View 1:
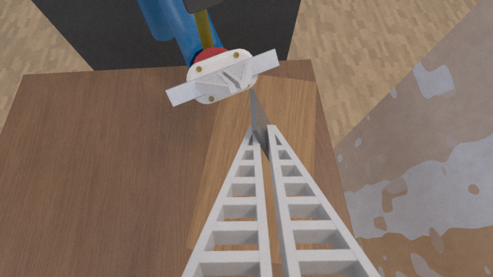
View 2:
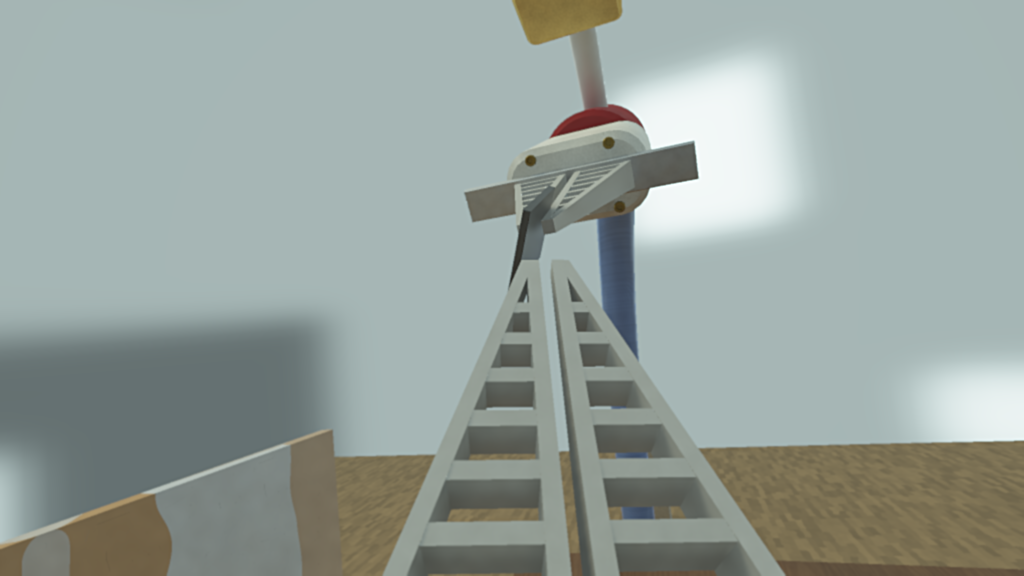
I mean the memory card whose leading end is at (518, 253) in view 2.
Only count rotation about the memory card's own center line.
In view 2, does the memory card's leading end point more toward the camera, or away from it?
toward
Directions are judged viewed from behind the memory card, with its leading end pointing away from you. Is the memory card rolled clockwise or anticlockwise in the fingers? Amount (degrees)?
24° anticlockwise
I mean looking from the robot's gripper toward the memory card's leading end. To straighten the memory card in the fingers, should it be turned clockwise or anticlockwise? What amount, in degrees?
24° clockwise
